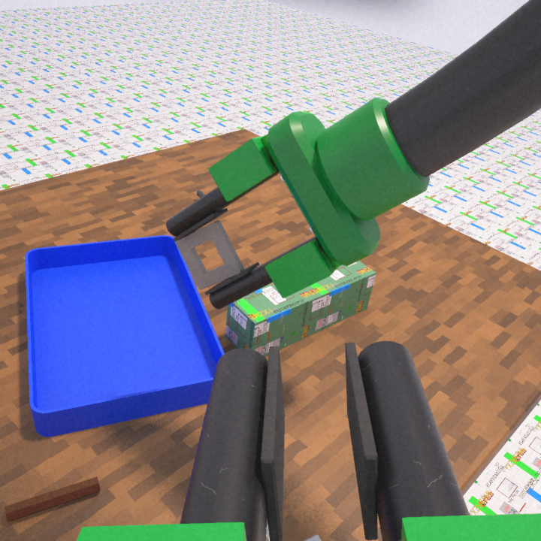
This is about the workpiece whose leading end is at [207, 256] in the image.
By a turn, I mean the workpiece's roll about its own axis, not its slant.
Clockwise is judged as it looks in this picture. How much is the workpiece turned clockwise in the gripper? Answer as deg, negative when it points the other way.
4

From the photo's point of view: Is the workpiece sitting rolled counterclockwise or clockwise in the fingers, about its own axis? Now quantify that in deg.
clockwise, 4°

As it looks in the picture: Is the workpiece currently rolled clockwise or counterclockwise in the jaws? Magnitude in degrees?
clockwise, 4°

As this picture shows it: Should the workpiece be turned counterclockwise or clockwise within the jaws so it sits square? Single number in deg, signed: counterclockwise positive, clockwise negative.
4

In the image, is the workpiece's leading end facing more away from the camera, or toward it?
toward
